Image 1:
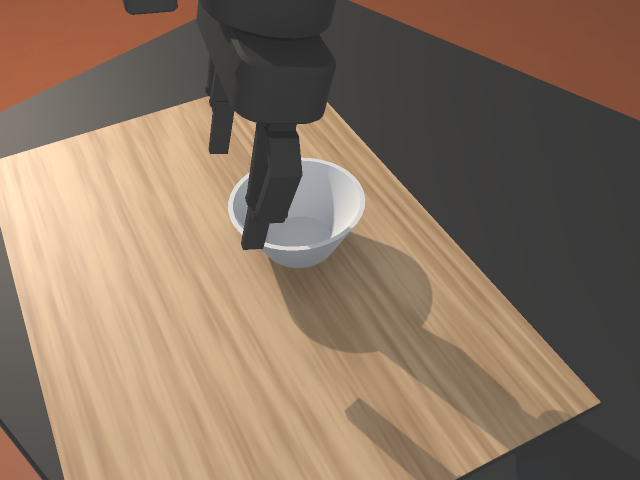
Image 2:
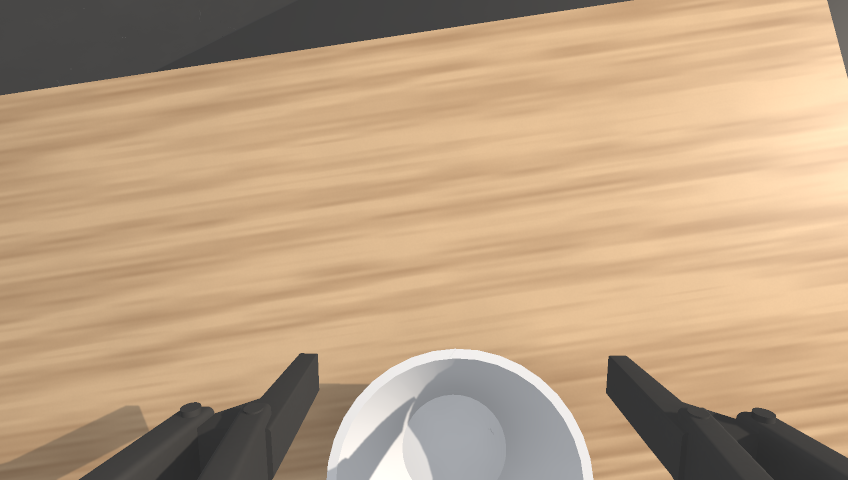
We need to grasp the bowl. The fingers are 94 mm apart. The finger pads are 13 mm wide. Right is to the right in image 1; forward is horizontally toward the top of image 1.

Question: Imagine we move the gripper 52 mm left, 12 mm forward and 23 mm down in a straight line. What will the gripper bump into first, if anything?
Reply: Nothing
